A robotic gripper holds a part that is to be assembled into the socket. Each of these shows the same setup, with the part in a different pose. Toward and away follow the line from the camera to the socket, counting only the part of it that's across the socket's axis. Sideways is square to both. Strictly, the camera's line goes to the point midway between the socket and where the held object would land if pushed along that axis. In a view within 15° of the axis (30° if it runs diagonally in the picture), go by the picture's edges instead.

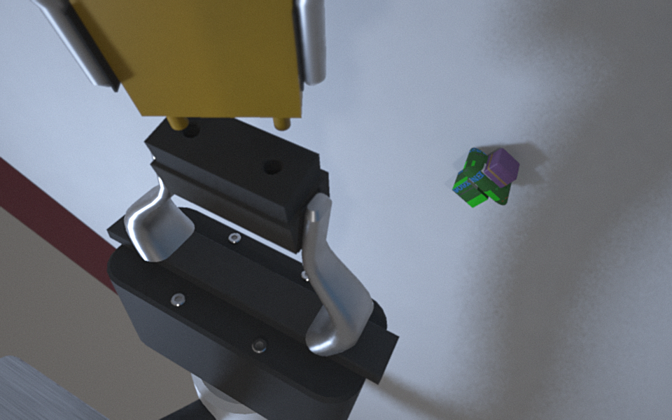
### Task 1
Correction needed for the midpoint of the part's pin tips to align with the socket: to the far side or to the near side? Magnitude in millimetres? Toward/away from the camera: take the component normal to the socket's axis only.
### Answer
near side, 1.9 mm

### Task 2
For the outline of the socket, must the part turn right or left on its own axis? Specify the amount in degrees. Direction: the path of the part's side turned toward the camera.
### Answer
left, 28°

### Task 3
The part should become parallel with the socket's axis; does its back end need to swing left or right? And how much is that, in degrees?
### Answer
left, 1°
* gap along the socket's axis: 5.5 mm

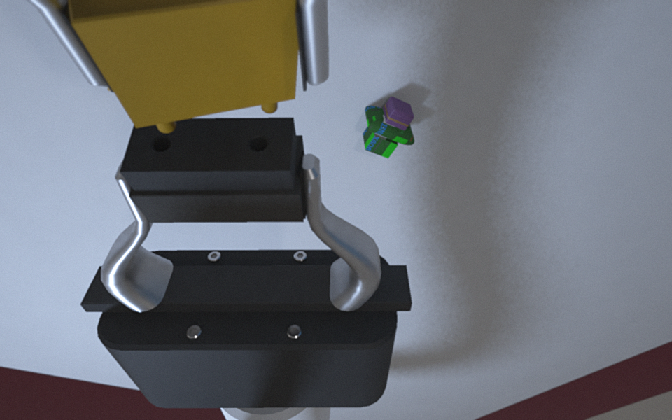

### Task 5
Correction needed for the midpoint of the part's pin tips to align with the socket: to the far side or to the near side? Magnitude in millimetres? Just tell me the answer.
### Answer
near side, 1.3 mm

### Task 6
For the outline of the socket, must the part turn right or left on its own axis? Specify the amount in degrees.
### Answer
left, 17°

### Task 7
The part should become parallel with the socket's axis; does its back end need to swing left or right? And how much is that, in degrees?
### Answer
left, 3°
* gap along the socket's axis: 6.2 mm

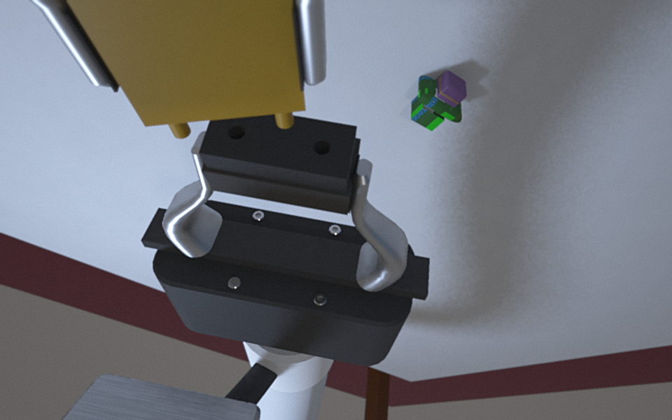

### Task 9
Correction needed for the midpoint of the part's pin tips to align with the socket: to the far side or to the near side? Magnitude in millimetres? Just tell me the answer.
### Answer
far side, 2.9 mm

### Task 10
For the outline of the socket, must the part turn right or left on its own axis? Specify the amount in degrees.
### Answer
left, 18°
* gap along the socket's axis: 15.2 mm

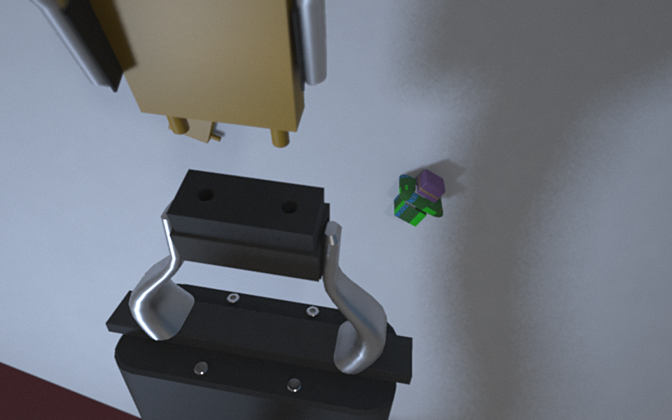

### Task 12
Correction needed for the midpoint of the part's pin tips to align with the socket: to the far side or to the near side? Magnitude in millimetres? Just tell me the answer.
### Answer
near side, 0.1 mm

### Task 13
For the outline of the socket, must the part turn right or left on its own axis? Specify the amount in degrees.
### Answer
0°

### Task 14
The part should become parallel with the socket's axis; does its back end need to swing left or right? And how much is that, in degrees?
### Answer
0°
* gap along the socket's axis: 24.5 mm

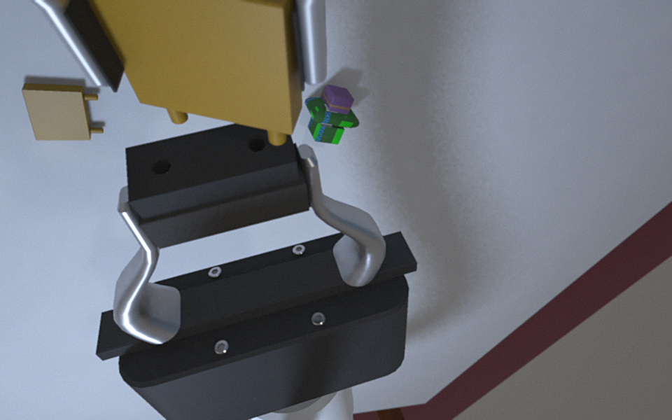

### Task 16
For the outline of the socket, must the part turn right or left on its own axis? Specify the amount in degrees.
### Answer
right, 29°

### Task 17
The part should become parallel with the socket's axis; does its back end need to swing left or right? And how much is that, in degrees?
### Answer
left, 3°
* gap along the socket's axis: 8.1 mm

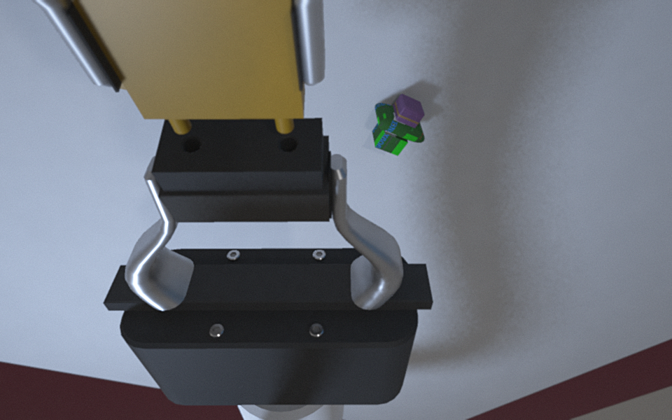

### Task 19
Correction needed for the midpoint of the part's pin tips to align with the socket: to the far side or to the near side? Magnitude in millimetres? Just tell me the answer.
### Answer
0.0 mm

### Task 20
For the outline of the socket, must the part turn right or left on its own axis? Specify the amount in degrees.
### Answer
0°

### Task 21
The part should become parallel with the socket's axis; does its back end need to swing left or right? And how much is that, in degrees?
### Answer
0°
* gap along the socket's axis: 6.0 mm

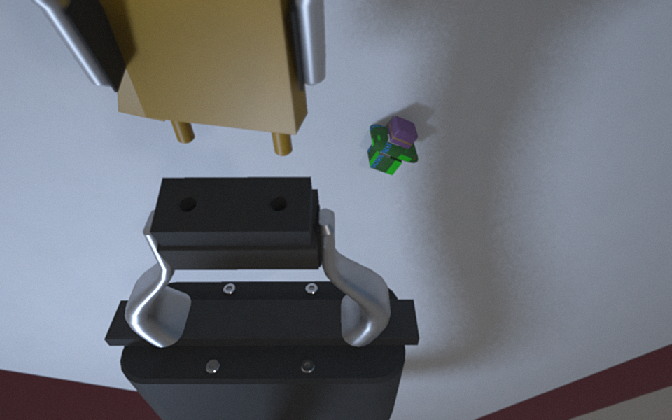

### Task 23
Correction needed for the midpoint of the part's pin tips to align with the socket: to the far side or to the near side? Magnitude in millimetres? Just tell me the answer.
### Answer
near side, 2.3 mm

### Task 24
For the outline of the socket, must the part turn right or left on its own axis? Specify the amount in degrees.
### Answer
right, 14°

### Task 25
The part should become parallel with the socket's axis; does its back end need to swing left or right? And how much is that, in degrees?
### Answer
left, 5°
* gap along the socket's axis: 19.2 mm
